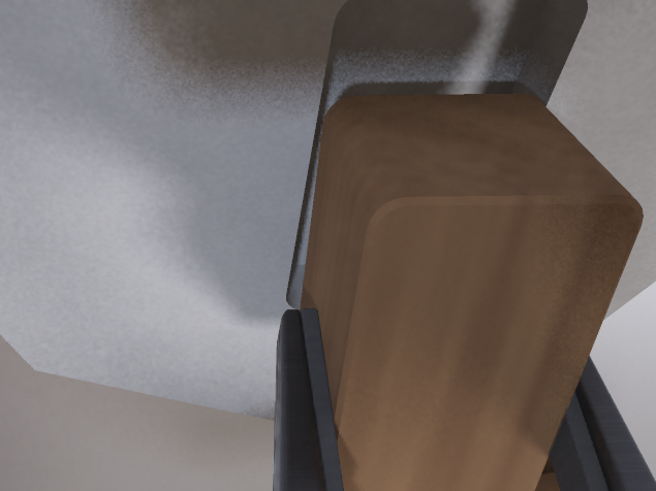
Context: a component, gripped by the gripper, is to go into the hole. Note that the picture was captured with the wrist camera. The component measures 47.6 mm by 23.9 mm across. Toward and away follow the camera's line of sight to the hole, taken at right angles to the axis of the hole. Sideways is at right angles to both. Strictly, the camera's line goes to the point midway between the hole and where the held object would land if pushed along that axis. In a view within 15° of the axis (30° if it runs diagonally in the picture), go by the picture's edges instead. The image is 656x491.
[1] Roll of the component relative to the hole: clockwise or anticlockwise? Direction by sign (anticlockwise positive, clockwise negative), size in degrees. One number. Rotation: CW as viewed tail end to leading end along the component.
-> -1

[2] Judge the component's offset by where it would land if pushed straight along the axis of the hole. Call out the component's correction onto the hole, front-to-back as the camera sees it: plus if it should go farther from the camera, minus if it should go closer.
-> -9.5 mm

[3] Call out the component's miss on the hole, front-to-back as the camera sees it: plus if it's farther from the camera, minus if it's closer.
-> +9.5 mm

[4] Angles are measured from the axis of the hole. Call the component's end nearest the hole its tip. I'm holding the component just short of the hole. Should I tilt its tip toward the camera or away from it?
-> Toward the camera.

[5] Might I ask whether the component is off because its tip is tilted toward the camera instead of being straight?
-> No

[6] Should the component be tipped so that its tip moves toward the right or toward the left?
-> Its tip should move toward the right.

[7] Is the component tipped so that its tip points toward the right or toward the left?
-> Its tip points toward the left.

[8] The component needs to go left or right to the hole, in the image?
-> Right

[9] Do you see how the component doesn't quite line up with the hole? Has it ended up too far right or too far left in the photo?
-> It's ended up too far left.

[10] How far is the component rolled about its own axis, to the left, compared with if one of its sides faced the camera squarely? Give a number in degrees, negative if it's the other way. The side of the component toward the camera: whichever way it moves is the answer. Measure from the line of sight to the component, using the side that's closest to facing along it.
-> -28

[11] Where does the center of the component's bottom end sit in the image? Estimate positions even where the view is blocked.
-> (397, 282)

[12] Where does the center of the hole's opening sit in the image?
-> (409, 181)

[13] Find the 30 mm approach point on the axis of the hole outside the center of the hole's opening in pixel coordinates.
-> (461, 390)

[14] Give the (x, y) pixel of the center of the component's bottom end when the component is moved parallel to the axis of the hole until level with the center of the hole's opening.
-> (388, 241)

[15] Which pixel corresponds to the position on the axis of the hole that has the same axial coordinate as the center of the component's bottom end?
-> (420, 223)

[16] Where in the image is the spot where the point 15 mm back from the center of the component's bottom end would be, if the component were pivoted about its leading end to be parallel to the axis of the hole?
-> (419, 381)
